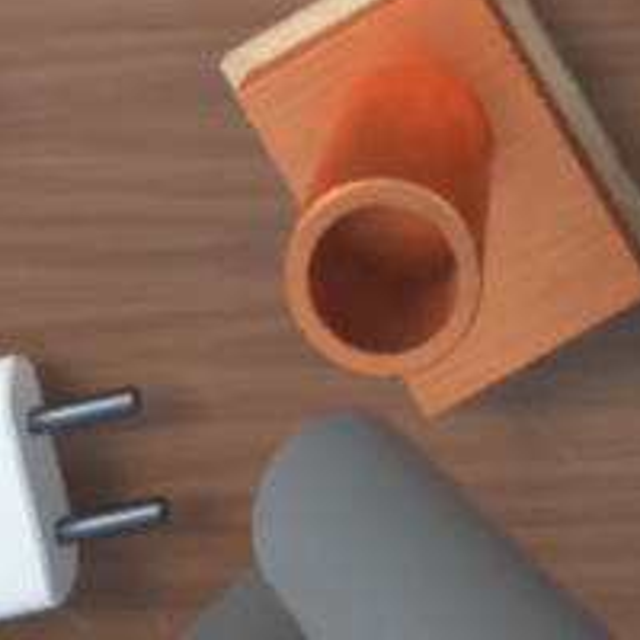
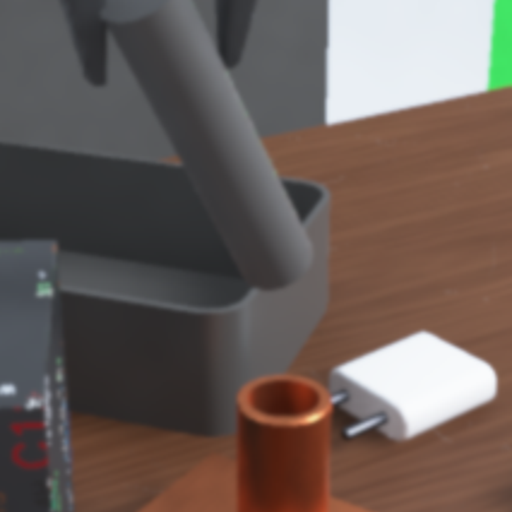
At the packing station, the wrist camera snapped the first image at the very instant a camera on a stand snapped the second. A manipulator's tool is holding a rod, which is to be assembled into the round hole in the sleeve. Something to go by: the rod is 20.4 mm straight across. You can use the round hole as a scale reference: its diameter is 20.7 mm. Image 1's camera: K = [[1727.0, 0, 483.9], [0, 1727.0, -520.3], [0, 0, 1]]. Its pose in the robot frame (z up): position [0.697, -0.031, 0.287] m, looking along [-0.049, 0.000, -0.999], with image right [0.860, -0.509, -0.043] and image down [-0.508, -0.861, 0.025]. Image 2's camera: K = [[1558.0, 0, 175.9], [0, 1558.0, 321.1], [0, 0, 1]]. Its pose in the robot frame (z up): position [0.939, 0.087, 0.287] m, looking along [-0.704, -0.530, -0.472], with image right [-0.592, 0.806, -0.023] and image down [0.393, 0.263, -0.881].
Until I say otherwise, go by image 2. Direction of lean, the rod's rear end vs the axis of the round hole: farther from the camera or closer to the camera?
Closer
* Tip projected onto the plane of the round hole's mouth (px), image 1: (378, 322)
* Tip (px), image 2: (277, 261)
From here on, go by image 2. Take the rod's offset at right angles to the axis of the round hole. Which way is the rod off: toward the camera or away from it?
Away from the camera, 5.4 mm.
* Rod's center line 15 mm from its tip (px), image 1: (390, 566)
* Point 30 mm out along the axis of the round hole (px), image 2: (284, 304)
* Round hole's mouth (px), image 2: (283, 398)
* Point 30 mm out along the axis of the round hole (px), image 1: (356, 404)
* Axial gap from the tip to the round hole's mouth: 40.2 mm
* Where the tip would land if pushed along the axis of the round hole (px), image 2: (276, 388)
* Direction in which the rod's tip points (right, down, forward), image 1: [-0.42, 0.14, 0.90]
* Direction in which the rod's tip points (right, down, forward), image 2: [0.38, 0.61, 0.69]
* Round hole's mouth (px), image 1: (382, 279)
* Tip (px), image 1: (341, 507)
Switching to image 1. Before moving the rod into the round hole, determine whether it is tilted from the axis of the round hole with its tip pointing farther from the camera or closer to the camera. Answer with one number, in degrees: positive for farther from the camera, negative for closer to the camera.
16
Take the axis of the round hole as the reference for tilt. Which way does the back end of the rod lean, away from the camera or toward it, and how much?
Toward the camera, 16 degrees.
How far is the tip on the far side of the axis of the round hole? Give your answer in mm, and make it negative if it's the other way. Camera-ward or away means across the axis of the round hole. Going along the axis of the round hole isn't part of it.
5.8
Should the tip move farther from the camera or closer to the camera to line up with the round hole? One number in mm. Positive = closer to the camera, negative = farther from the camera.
5.8
